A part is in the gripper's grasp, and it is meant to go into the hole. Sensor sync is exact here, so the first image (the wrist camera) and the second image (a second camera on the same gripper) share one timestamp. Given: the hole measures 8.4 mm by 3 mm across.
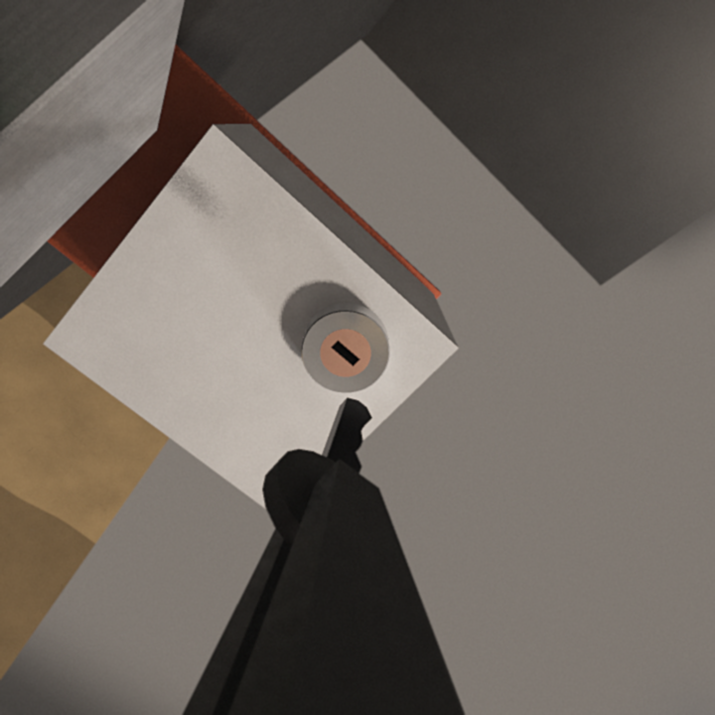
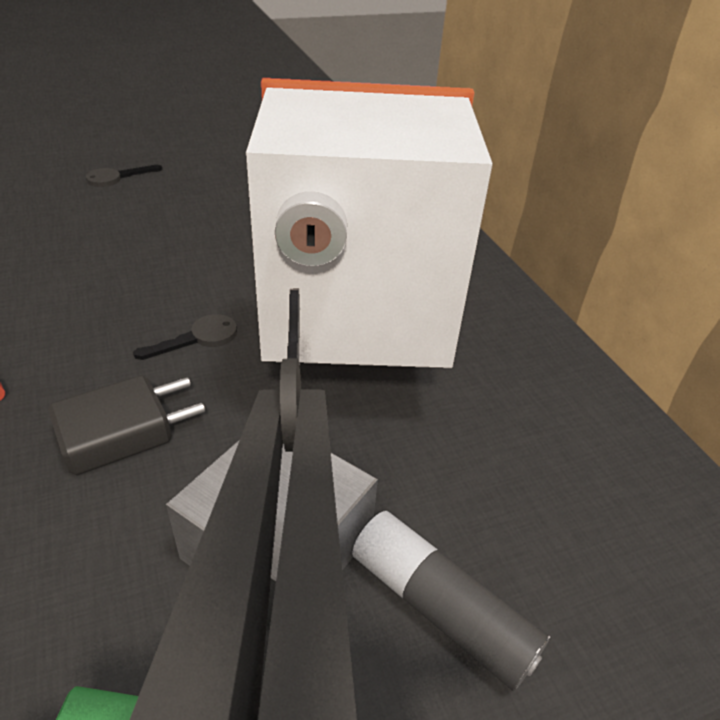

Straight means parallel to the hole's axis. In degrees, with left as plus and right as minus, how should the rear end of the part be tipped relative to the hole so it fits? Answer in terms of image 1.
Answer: -7°
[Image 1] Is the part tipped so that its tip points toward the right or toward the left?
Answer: Its tip points toward the right.
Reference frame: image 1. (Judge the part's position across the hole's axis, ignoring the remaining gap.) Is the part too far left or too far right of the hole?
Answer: right
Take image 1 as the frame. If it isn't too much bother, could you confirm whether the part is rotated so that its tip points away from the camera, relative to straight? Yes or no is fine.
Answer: Yes
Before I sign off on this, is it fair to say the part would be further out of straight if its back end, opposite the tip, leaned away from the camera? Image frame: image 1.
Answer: No
